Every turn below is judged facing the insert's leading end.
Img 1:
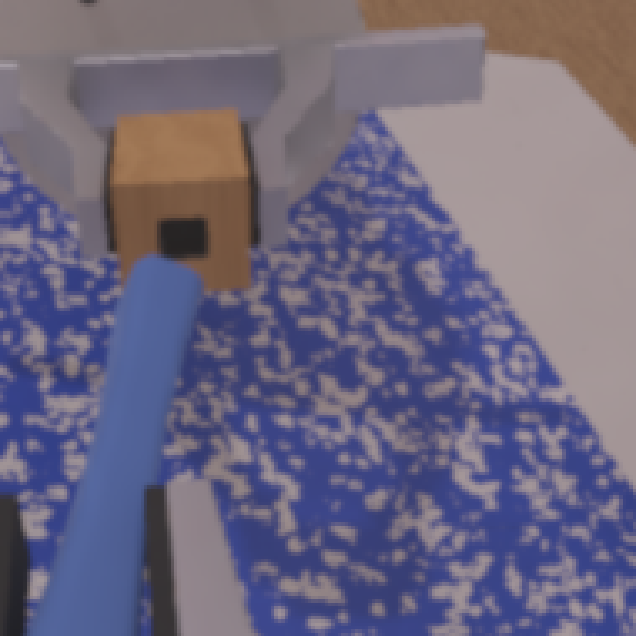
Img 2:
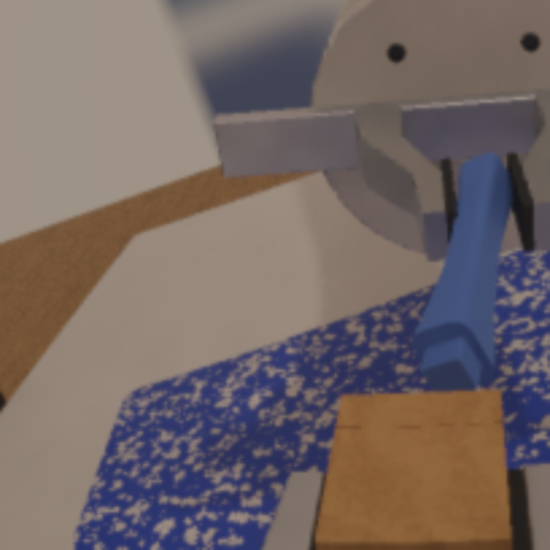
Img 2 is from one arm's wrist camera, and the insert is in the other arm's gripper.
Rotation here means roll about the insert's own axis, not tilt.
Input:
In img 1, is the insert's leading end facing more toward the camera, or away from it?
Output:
Away
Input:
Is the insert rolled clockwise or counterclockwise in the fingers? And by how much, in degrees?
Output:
23.3° counterclockwise
